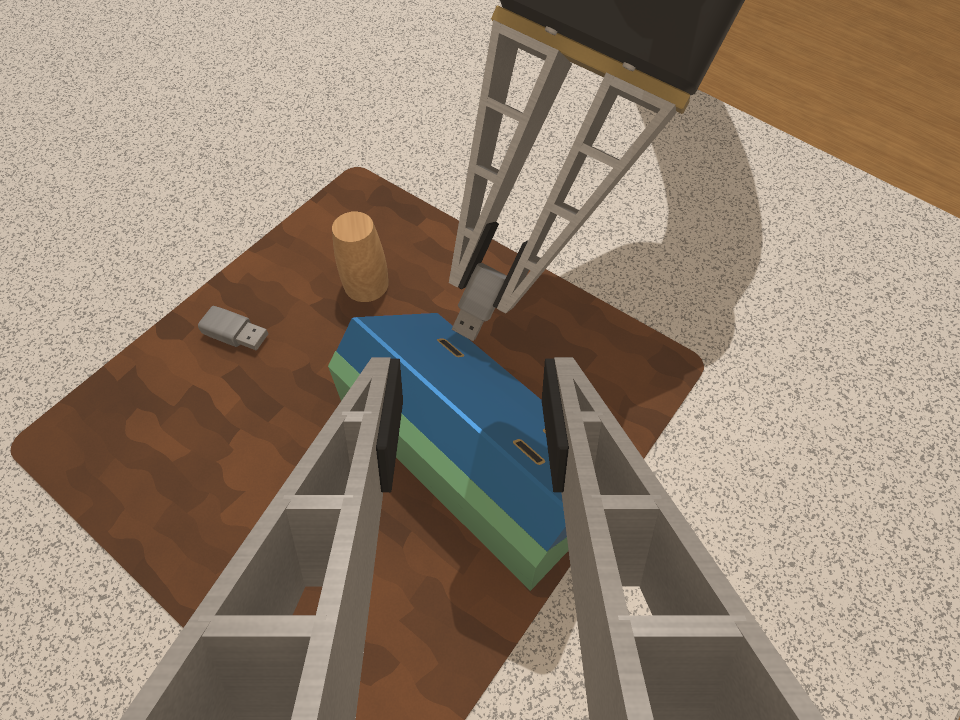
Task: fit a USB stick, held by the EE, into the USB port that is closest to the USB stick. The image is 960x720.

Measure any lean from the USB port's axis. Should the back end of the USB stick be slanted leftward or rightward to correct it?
It should be slanted rightward.

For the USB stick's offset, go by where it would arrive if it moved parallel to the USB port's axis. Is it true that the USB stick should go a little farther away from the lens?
No

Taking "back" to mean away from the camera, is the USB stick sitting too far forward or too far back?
too far back

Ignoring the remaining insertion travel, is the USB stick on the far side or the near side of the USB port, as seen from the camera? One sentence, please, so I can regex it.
It is on the far side.

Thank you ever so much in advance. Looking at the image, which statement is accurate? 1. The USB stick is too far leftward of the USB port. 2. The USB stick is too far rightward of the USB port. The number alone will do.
2

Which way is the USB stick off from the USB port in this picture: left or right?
right

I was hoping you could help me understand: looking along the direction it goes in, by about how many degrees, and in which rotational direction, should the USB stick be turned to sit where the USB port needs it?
18° clockwise
